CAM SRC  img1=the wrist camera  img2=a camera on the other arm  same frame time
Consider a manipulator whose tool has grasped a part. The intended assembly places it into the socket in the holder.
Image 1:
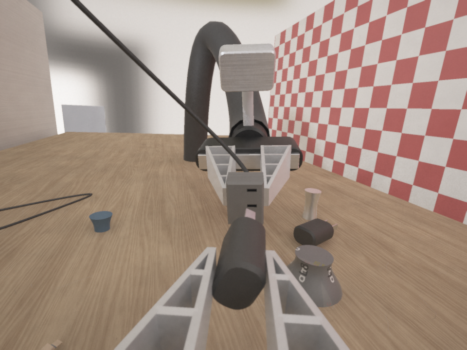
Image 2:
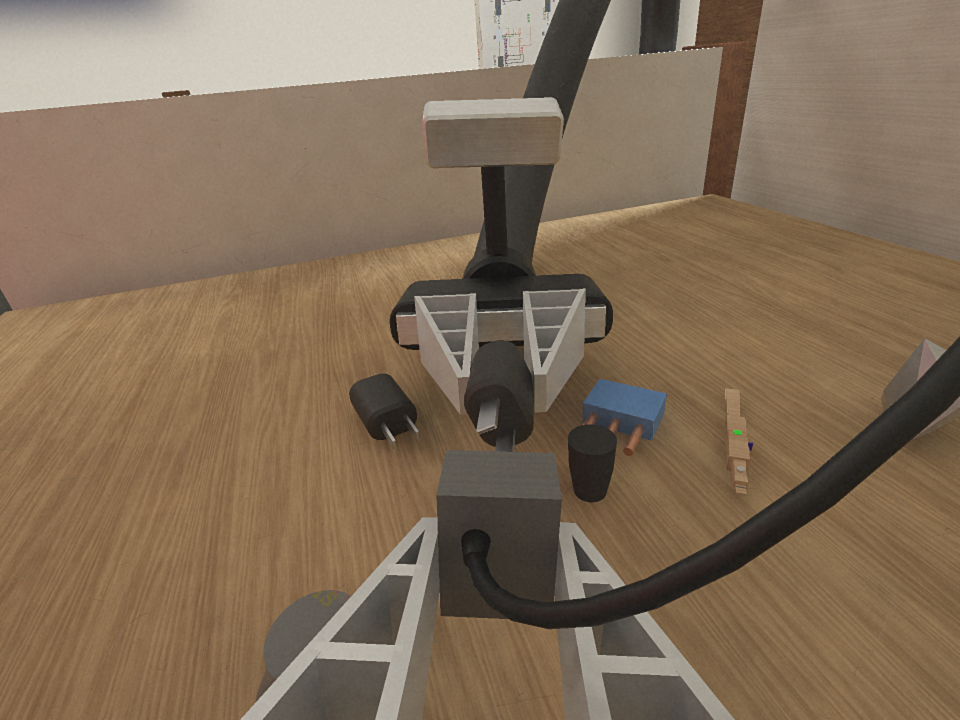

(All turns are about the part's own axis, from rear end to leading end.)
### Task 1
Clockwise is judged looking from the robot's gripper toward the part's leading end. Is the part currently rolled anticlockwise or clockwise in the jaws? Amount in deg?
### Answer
23° clockwise
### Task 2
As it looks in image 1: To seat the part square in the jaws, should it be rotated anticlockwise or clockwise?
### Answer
Anticlockwise
